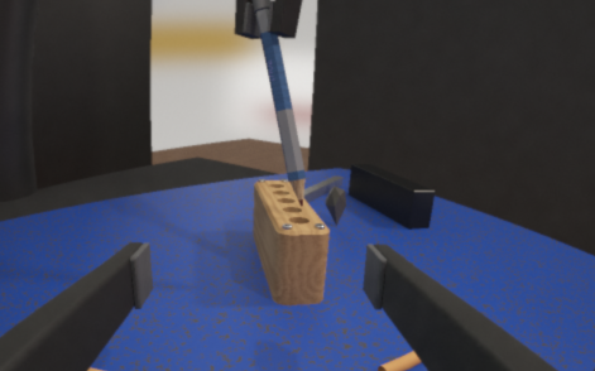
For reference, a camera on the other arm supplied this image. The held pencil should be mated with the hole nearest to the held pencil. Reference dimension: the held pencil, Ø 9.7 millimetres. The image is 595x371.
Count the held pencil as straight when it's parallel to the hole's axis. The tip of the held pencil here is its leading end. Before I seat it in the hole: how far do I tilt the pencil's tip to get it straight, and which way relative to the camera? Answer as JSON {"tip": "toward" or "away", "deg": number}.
{"tip": "away", "deg": 10.8}

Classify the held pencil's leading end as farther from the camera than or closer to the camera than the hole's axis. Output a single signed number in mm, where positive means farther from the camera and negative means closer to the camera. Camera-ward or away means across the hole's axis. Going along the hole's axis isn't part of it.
+2.0

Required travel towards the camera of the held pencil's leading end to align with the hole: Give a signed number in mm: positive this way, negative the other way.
+2.0

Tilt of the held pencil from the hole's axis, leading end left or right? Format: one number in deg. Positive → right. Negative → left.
+13.8

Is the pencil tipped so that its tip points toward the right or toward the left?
Its tip points toward the right.

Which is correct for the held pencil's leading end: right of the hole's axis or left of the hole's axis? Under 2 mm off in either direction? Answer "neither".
neither

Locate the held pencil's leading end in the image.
(301, 206)

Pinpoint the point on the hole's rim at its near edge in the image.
(299, 223)

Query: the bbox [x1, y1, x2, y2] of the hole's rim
[288, 217, 309, 223]

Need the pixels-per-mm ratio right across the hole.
1.9

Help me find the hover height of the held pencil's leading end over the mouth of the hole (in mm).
7.3

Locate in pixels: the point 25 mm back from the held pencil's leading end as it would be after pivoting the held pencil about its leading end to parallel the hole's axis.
(304, 158)

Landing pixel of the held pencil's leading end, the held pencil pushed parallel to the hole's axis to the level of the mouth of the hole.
(301, 219)

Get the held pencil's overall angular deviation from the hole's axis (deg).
17.4
